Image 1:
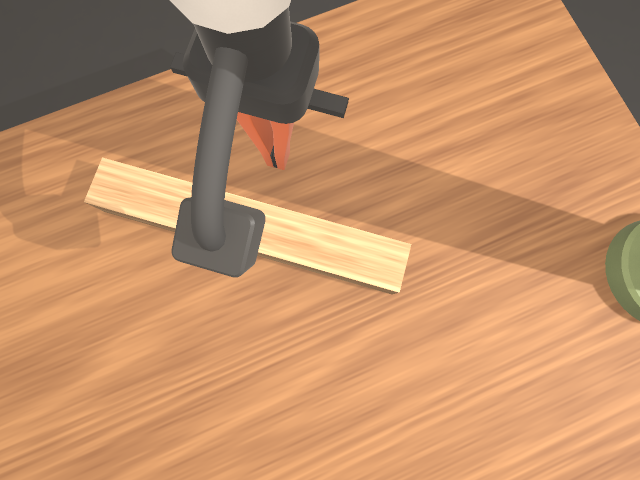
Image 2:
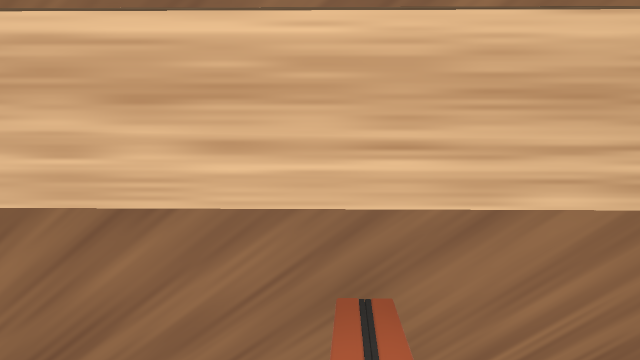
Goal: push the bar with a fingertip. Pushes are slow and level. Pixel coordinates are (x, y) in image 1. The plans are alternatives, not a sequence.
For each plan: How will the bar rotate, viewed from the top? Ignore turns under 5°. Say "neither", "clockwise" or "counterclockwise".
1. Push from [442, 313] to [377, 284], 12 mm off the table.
neither
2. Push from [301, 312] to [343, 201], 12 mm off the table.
counterclockwise
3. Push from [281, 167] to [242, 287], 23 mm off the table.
clockwise
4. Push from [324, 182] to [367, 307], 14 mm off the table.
clockwise
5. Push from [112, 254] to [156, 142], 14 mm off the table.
clockwise
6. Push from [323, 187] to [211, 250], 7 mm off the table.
neither
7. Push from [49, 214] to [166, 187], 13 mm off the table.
clockwise
